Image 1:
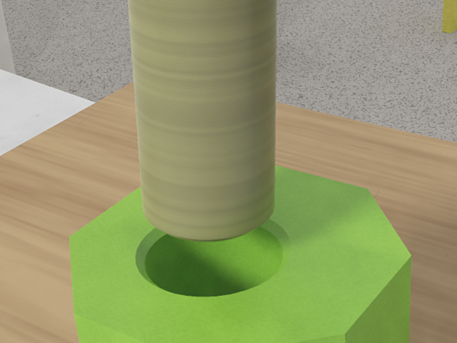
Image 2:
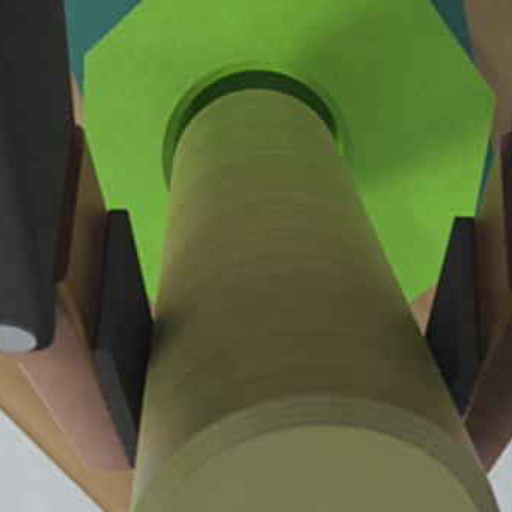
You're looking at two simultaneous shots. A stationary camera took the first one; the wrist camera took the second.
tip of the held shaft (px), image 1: [208, 210]
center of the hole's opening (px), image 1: [213, 249]
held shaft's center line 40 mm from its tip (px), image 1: [204, 51]
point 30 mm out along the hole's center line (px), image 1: [202, 139]
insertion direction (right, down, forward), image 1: [0.07, 0.87, 0.48]
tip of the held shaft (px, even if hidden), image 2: [256, 173]
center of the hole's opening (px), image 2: [257, 161]
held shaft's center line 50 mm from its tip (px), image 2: [269, 260]
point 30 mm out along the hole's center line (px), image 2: [254, 201]
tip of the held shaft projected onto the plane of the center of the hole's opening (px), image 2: [257, 160]
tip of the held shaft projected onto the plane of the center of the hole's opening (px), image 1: [212, 249]

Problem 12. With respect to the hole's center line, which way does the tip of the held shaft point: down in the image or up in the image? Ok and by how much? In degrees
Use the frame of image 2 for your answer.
up, 1 degree

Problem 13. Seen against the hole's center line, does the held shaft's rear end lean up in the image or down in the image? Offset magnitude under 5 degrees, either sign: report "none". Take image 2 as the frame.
none

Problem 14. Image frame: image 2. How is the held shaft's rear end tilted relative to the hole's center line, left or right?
right

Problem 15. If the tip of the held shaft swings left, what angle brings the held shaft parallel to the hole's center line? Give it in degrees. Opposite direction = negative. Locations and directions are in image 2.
-3
